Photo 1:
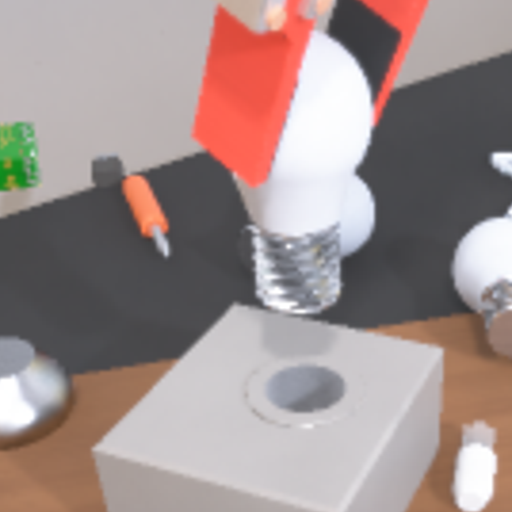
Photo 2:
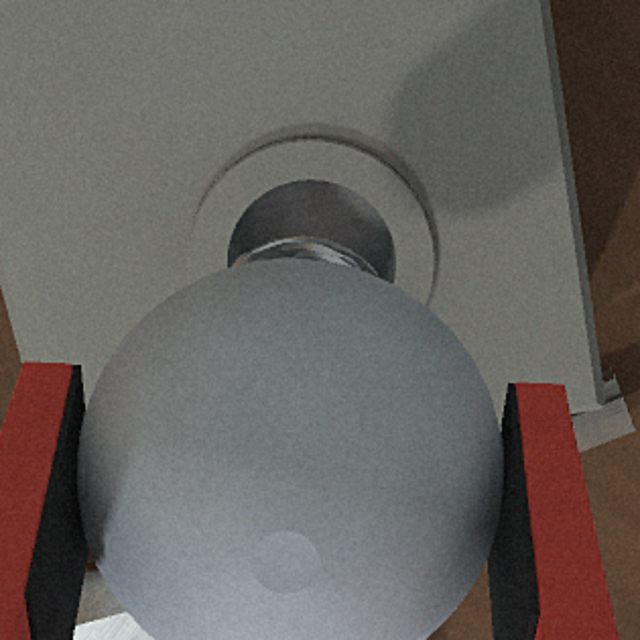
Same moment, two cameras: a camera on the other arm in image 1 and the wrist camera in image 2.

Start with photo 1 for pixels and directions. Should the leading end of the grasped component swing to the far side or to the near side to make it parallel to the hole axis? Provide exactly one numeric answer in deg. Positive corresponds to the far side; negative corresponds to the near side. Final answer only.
0
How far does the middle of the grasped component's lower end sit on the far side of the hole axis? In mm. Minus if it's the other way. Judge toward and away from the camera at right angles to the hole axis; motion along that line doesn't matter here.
-0.2
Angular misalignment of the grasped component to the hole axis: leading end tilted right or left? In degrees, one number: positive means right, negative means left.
0
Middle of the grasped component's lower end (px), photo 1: [299, 294]
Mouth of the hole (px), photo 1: [305, 388]
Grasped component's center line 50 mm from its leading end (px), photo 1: [291, 130]
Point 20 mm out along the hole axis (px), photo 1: [302, 336]
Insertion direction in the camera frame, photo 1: [0.01, 0.75, 0.66]
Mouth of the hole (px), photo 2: [311, 263]
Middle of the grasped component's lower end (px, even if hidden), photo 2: [303, 324]
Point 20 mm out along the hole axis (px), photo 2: [308, 296]
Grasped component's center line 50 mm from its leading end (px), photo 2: [293, 457]
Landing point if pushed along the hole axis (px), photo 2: [309, 262]
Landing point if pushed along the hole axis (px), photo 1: [304, 388]
